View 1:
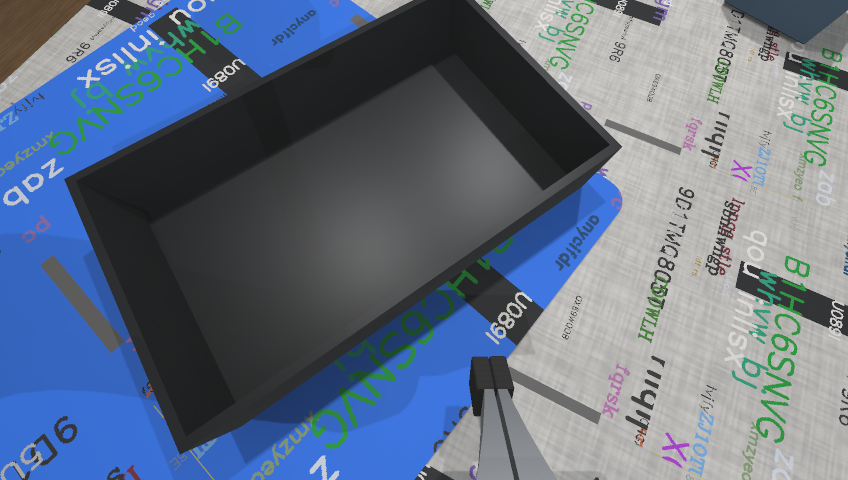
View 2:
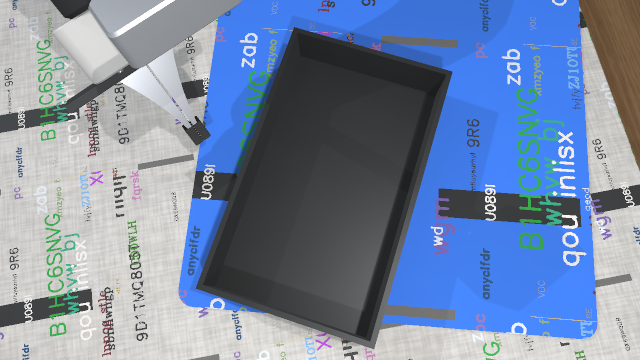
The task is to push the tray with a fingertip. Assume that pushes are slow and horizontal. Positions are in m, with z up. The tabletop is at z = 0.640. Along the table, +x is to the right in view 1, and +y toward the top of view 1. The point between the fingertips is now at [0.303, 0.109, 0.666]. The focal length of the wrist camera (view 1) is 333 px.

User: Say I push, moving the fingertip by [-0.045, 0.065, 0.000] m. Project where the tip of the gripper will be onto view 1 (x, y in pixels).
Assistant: [383, 223]

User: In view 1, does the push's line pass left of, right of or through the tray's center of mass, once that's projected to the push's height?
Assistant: Through it

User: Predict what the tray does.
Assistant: It slides along with almost no turn.

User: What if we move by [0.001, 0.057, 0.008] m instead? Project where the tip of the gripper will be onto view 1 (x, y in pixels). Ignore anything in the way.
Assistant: [485, 235]
